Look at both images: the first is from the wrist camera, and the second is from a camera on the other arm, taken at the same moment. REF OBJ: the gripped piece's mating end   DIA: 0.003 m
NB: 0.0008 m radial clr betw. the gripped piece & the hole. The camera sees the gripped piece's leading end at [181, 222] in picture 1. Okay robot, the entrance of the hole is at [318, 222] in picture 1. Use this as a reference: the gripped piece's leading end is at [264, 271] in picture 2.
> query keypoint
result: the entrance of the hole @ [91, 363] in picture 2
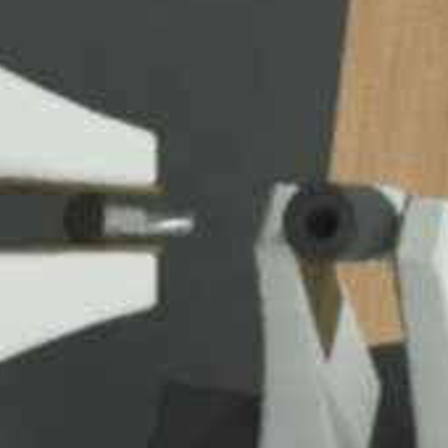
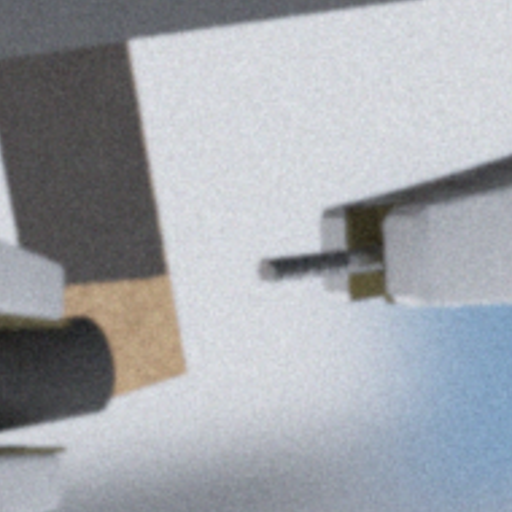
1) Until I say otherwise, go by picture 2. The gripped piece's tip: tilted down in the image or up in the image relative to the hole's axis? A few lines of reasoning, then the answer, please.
Tip at [264, 271]
10 mm back along its center line: [334, 262]
If it were straight, that would be at [334, 260]
The difference has a component of 2.6 px down in the image
At about 8.6 px/mm, that's 2.6 / 8.6 = 0.3 mm
Its back end leans asin(0.3 / 10) = 2° that way, so its tip points up in the image
So: up

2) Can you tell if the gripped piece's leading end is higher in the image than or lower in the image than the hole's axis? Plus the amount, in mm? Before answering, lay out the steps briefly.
Tip at [264, 271], hole at [91, 363]
Gap along the axis ≈ 23.2 mm
Pushed straight in, it lands at [86, 299]
Its miss has a component of 64.3 px up in the image
Scale that way ≈ 9.4 px/mm
Offset = 64.3 / 9.4 = 6.8 mm
So: 6.8 mm higher

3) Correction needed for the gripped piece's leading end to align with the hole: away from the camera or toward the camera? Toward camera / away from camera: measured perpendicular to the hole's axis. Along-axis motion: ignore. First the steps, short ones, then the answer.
Picture 2: tip at [264, 271], hole at [91, 363]
Picture 1: tip at [181, 222], hole at [318, 222]
Let g be the gap along the axis, d the offset away from picture 2's camera, and s the offset downward in picture 2
s ≈ -6.8 mm
In picture 2 it looks 21.1 mm out along the axis: 0.88 g - 0.48 d - 0.01 s = 21.1
In picture 1 it looks 0.5 mm across the axis (down is positive): -0.99 d + 0.11 s = 0.5
Solving: g = 23.2 mm, d = -1.3 mm
So: away
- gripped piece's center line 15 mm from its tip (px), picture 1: [115, 220]
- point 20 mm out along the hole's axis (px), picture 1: [248, 220]
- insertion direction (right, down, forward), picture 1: [0.57, 0.00, 0.82]
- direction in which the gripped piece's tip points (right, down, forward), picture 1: [0.55, 0.00, 0.84]
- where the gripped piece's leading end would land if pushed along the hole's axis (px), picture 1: [269, 224]

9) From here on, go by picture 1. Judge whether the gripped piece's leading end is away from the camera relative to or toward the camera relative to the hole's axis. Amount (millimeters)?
6.9 mm away
